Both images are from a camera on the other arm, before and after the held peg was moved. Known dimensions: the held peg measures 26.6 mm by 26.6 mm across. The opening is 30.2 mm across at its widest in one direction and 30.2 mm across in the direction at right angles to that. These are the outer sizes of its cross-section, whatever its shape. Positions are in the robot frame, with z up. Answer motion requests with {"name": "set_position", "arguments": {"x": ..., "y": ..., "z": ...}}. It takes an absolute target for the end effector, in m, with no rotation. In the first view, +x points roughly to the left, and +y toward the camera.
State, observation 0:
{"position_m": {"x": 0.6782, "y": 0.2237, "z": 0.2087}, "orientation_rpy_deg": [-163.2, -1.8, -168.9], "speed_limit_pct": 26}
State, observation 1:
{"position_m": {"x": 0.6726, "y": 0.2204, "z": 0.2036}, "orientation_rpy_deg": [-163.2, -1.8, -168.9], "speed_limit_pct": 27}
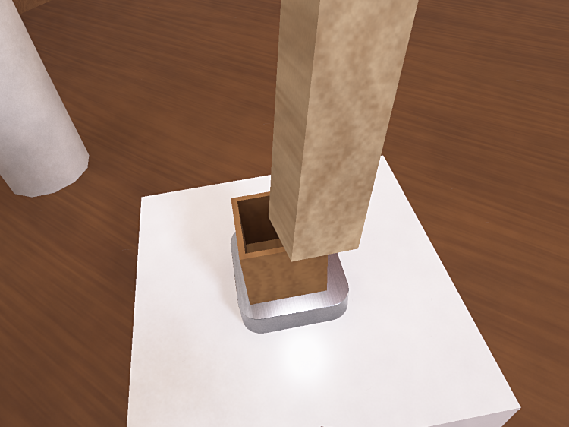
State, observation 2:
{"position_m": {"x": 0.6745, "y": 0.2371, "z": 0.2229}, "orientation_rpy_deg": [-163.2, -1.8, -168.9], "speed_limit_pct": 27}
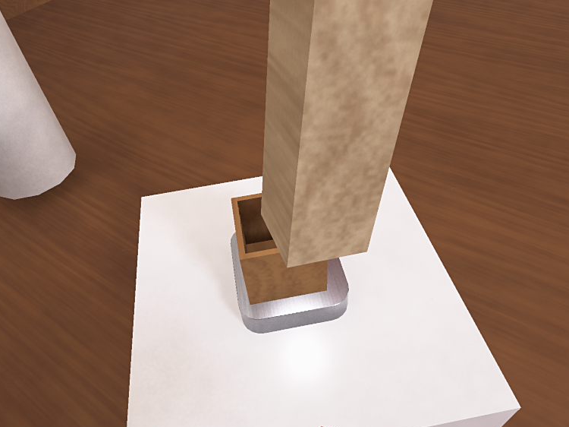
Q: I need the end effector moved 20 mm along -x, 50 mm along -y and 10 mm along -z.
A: {"name": "set_position", "arguments": {"x": 0.6545, "y": 0.1871, "z": 0.2129}}
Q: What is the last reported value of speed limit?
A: 27%
